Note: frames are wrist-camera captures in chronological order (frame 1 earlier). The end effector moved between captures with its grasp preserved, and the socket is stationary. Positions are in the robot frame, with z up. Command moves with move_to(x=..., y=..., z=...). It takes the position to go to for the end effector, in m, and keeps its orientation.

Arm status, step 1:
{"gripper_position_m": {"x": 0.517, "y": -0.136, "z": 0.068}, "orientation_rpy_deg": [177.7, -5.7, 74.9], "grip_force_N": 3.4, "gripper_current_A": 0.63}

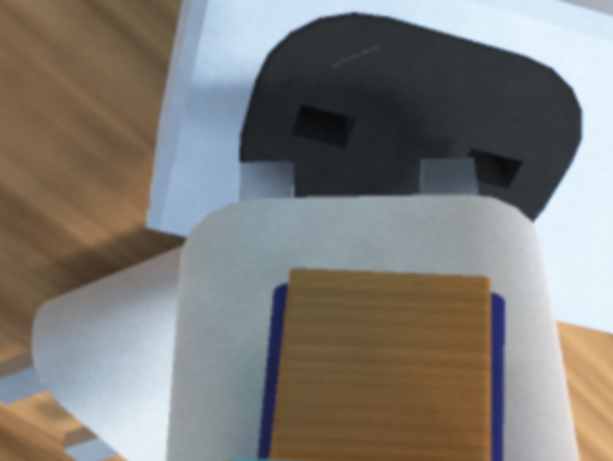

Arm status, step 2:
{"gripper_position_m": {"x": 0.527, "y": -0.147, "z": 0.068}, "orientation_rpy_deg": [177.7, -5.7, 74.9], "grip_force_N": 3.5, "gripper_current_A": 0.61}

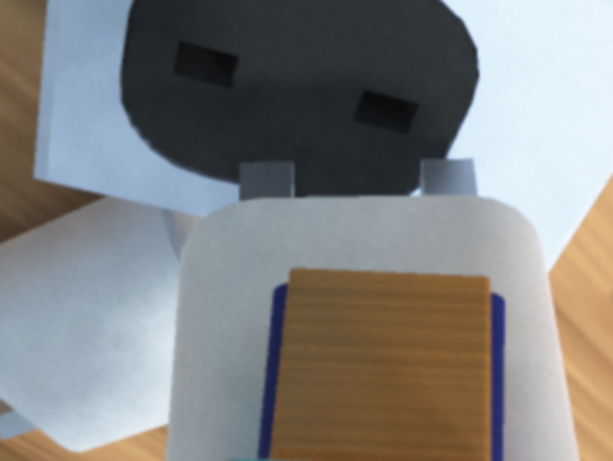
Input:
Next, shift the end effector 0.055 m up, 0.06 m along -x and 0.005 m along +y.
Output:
move_to(x=0.467, y=-0.142, z=0.123)

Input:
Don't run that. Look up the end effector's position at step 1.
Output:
{"x": 0.517, "y": -0.136, "z": 0.068}
